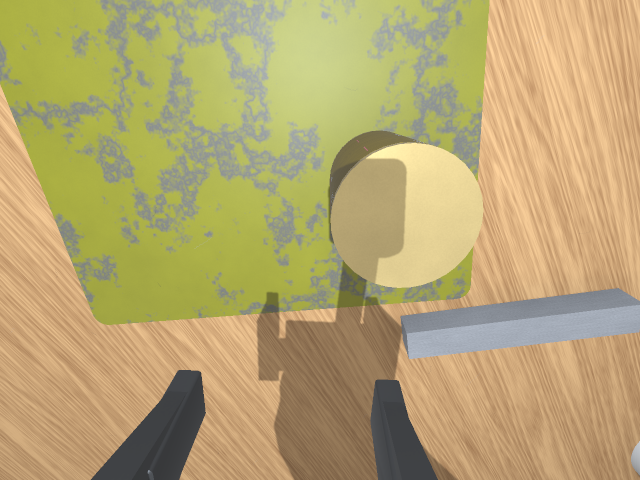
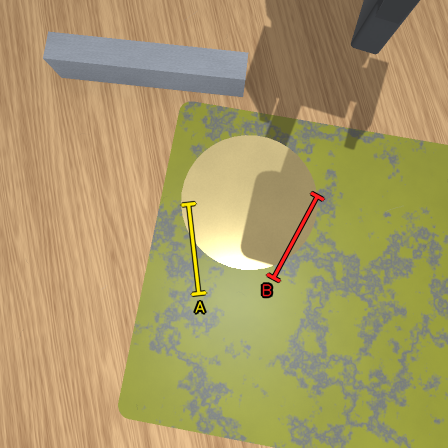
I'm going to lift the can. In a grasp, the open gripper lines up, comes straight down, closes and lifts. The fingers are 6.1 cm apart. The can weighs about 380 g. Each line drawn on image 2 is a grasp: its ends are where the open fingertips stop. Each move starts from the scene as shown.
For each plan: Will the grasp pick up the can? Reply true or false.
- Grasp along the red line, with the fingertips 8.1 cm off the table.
false
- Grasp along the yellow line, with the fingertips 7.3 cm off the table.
false
